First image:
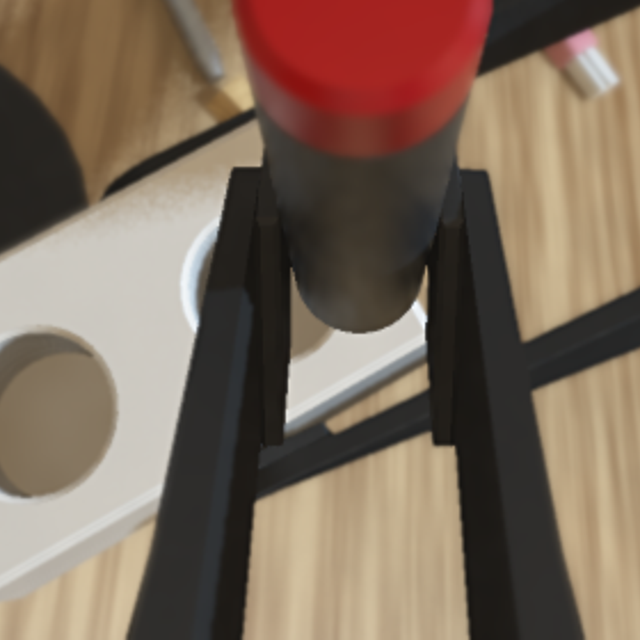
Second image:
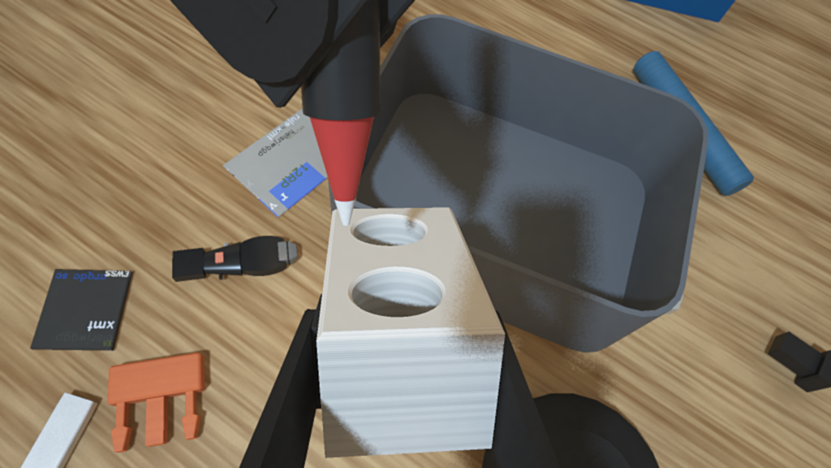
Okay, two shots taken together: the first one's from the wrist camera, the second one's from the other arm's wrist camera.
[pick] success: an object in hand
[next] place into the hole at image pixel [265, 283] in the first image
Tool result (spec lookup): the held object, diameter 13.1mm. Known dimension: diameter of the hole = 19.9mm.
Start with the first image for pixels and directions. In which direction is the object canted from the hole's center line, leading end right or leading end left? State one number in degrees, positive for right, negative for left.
0
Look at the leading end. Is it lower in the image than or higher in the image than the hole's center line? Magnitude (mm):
Lower, 5.1 mm
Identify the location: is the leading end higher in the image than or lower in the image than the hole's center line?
Lower
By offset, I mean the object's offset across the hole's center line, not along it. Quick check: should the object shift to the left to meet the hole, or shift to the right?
It should shift to the left.
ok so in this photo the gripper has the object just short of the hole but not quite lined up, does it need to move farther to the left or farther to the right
farther to the left
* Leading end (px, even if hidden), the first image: [358, 300]
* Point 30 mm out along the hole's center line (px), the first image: [248, 236]
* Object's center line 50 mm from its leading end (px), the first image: [359, 203]
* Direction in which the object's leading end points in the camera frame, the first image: [0.00, 0.35, 0.94]
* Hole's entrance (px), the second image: [397, 289]
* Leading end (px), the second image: [346, 224]
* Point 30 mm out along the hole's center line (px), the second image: [398, 156]
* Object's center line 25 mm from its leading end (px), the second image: [340, 86]
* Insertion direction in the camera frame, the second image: [-0.02, 0.90, 0.43]
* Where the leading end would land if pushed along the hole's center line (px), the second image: [349, 311]
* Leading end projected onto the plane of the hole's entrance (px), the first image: [358, 324]
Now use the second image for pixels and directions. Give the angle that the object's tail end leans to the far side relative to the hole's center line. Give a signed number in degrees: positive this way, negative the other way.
0
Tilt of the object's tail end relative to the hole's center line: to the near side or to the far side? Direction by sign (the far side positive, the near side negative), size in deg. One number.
0
